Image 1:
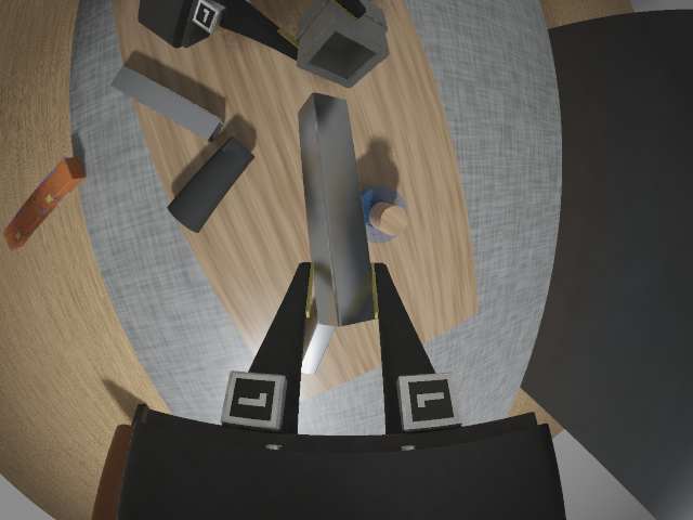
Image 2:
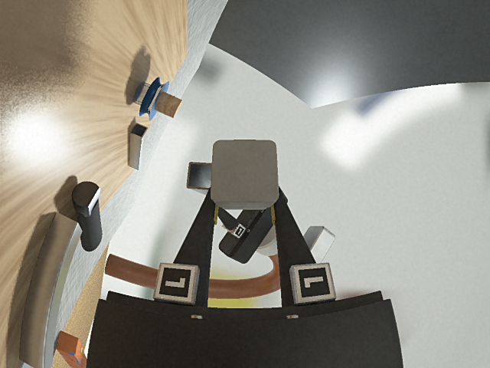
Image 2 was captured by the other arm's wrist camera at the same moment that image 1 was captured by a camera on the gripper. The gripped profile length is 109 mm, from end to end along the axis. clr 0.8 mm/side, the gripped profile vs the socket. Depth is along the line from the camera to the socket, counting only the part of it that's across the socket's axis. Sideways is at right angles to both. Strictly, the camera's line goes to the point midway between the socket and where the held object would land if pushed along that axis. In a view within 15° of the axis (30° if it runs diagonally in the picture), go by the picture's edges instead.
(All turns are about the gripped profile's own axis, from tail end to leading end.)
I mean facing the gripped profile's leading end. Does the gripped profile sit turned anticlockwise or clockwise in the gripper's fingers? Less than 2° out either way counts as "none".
Anticlockwise

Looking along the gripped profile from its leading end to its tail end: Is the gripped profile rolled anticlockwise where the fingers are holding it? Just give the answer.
Yes

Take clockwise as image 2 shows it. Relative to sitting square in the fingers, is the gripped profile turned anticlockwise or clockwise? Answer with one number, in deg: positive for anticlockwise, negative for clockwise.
31

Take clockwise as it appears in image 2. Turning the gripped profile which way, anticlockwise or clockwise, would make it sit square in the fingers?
Clockwise
